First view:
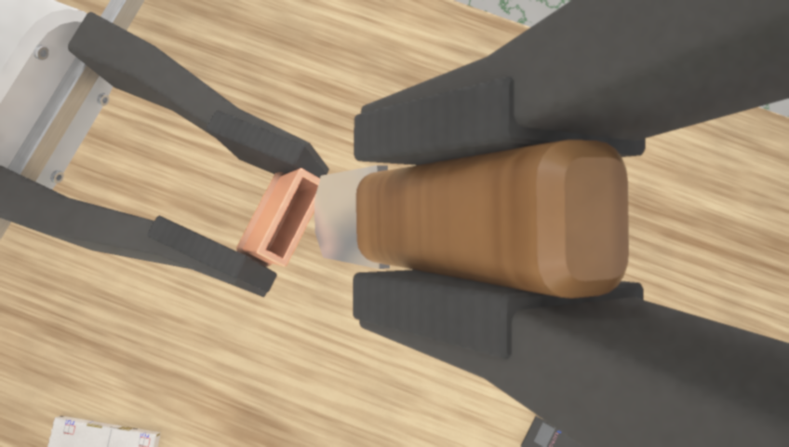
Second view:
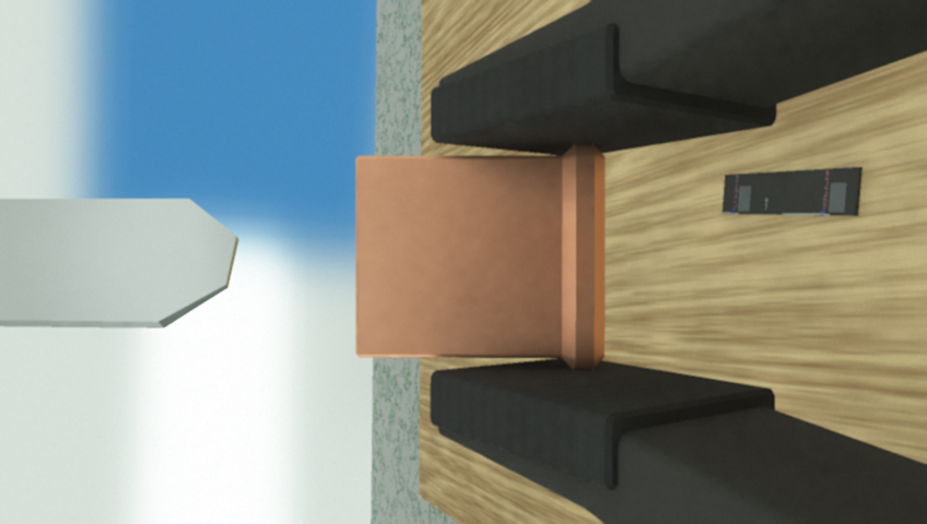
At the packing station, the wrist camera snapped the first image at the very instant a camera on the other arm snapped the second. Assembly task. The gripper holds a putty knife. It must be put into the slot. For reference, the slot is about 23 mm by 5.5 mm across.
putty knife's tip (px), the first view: (316, 216)
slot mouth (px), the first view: (293, 217)
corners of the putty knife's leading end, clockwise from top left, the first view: (314, 201), (318, 201), (319, 231), (314, 232)
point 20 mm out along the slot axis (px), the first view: (310, 215)
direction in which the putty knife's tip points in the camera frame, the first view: [-0.41, -0.01, 0.91]
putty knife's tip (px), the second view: (232, 261)
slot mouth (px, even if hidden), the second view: (360, 256)
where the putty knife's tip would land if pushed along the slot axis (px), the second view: (362, 261)
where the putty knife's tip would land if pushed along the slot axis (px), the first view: (300, 218)
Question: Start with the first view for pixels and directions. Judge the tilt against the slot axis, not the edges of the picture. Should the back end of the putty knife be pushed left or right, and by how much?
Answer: Left, 2°
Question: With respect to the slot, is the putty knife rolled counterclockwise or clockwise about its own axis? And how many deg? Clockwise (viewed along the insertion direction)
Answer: counterclockwise, 29°
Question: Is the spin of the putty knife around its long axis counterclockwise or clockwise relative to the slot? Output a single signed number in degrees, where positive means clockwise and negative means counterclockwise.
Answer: -29
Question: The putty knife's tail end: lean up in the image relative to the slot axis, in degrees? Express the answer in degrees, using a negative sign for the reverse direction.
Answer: -1
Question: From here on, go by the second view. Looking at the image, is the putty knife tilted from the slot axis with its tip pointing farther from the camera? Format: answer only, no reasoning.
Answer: no
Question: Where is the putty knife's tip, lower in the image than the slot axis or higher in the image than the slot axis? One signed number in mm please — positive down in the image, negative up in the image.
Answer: 0.7
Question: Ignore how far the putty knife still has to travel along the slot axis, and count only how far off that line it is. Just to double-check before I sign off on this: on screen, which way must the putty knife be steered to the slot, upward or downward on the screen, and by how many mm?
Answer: Upward, 0.7 mm
